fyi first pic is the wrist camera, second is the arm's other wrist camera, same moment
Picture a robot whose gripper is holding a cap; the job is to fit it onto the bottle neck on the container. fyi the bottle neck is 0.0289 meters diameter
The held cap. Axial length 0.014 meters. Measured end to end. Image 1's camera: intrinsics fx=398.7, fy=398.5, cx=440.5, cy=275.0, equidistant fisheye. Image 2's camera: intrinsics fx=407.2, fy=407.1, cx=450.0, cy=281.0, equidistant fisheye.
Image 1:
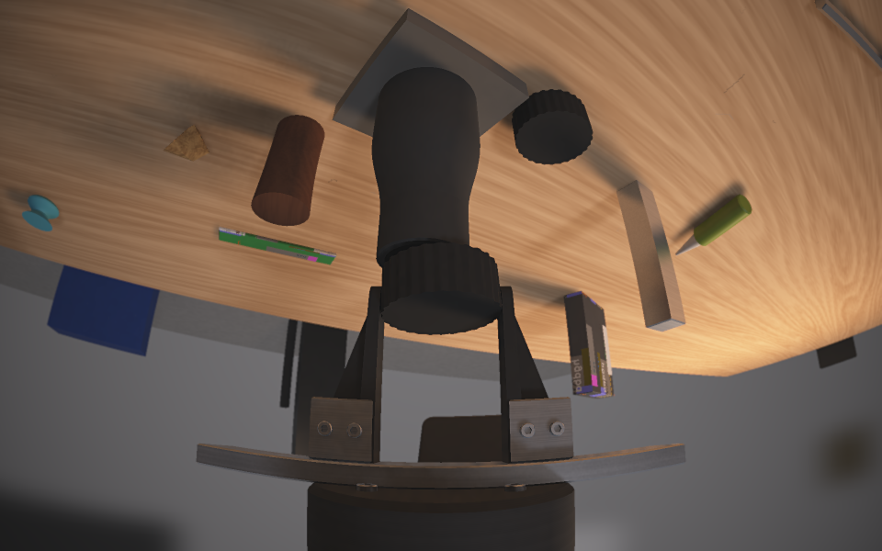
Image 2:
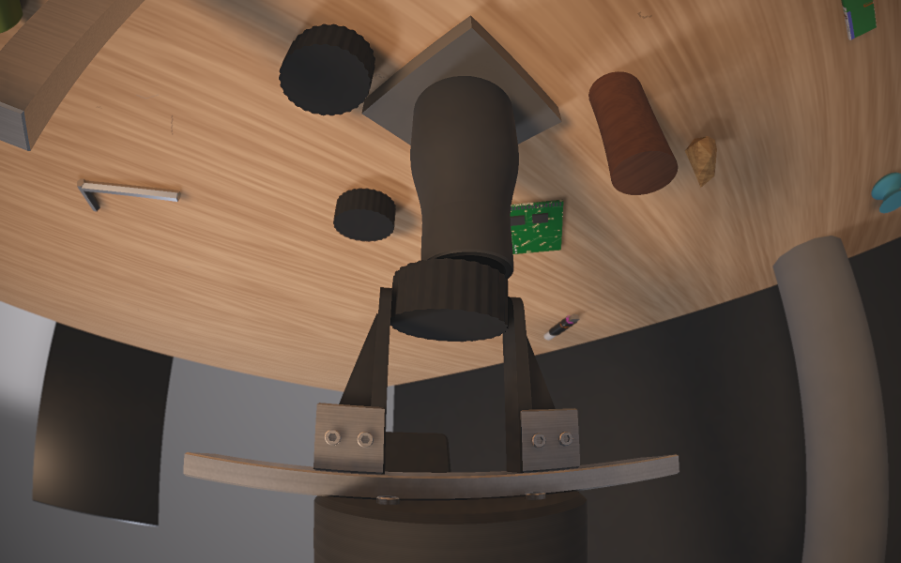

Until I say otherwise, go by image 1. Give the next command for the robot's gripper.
Swing the cap's tail end 2 deg to the left and 3 deg away from the viewer, pivoting on its leading end. Move the cap 5 mm to the left. Then guide it straight on.
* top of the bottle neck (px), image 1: (422, 262)
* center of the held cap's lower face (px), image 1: (439, 272)
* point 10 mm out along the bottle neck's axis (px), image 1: (422, 292)
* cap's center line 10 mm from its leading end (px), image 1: (441, 303)
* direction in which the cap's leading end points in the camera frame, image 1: [-0.04, -0.89, 0.45]
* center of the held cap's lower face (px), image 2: (450, 283)
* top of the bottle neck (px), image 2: (467, 273)
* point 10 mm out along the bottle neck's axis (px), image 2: (467, 303)
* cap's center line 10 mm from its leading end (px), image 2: (448, 314)
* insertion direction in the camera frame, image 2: [0.00, -0.91, 0.41]
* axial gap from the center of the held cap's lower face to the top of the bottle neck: 4 mm
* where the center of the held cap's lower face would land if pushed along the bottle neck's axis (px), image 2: (450, 272)
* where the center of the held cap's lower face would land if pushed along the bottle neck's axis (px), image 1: (439, 262)
